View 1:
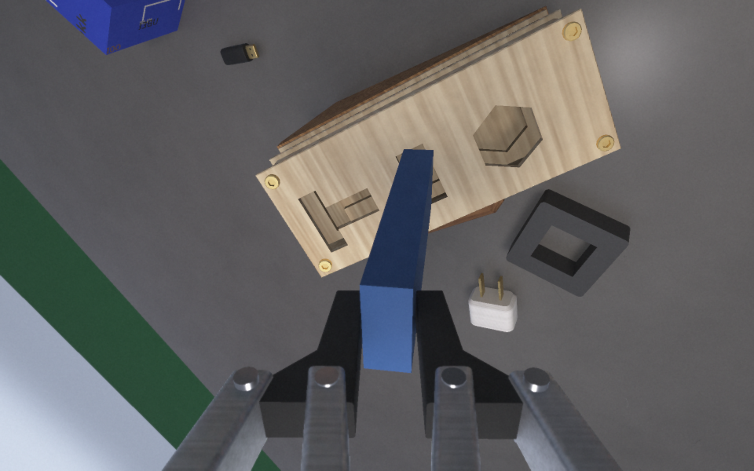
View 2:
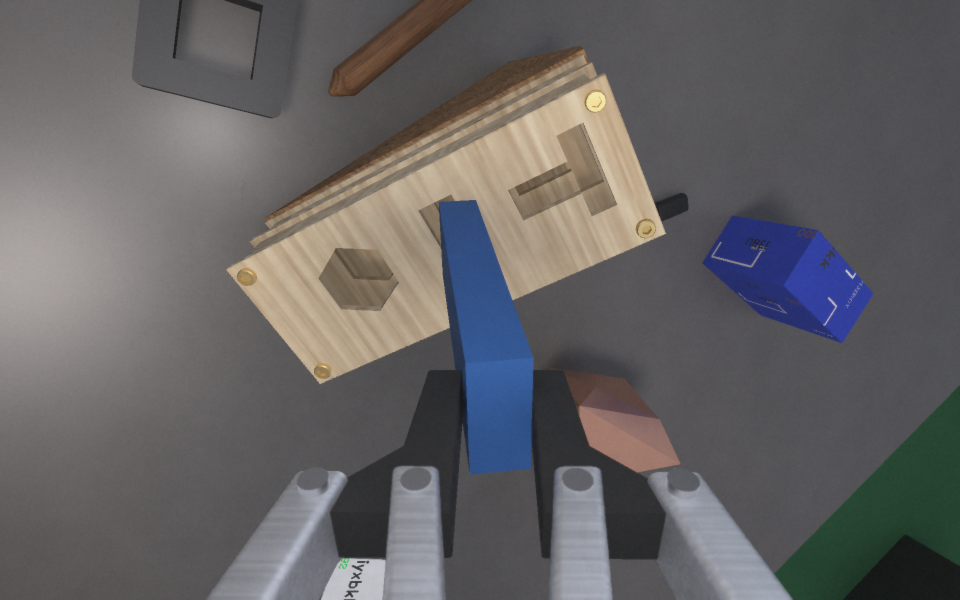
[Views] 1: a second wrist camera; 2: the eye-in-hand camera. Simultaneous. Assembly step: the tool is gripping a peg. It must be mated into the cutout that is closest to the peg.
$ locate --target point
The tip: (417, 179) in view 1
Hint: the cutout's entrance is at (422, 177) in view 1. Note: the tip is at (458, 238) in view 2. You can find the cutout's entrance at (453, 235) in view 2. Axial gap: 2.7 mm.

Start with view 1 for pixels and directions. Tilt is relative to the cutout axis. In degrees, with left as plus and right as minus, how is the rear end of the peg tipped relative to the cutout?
+7°
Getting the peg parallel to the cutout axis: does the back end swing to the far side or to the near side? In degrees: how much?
2 degrees to the near side
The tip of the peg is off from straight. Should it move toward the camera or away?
away
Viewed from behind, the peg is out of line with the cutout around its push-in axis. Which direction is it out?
Clockwise
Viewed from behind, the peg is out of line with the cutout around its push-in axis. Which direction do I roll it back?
Counterclockwise
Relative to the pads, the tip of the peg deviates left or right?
Right
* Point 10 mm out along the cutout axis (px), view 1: (423, 185)
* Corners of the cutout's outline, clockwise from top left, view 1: (395, 156), (422, 143), (447, 196), (421, 208)
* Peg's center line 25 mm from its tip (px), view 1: (412, 204)
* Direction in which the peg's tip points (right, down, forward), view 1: [0.16, -0.49, 0.86]
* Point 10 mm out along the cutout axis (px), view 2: (452, 247)
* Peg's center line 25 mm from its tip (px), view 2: (465, 268)
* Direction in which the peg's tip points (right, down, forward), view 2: [-0.11, -0.45, 0.89]
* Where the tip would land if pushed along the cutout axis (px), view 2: (459, 235)
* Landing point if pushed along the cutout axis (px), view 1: (417, 177)
